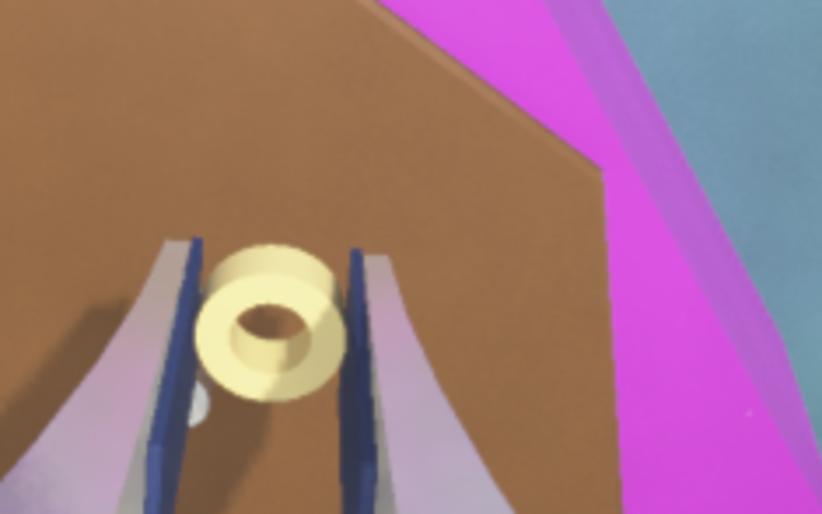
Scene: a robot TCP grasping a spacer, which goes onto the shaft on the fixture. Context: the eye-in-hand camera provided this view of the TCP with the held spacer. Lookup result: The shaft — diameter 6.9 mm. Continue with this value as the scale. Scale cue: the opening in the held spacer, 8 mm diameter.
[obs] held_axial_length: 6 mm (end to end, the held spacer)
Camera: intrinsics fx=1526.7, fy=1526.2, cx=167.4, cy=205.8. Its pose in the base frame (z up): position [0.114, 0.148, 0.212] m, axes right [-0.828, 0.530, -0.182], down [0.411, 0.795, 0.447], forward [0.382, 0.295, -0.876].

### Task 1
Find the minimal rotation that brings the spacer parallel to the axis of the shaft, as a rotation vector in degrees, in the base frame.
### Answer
[3, 4, 0]
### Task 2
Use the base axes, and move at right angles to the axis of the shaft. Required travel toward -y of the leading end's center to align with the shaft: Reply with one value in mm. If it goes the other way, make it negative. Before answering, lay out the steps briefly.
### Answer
Move to the right ≈ -6.8 mm, along [-0.71, 0.71, 0.00]
Move away from the viewer ≈ 16.6 mm, along [0.71, 0.71, 0.00]
y: -6.8 × 0.71 + 16.6 × 0.71 = 7.0 mm
Final answer: -7.0
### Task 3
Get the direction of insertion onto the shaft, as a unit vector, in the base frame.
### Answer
[0.00, 0.00, -1.00]
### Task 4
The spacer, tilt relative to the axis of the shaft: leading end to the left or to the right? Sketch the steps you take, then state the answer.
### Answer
Leading end at x=272, y=307
10 mm back along its center line: x=268, y=362
If it were straight, that would be at x=259, y=361
The difference has a component of 9.1 px to the right
At about 10.74 px/mm, that's 9.1 / 10.74 = 0.8 mm
Its tail end leans asin(0.8 / 10) = 5° that way, so its leading end points to the left
Final answer: left
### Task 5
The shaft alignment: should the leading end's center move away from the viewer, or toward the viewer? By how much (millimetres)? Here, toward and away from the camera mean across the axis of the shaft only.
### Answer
away, 16.6 mm
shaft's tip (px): x=176, y=400
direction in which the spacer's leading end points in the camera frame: [0.10, -0.45, 0.89]
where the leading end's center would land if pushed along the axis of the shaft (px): x=276, y=289
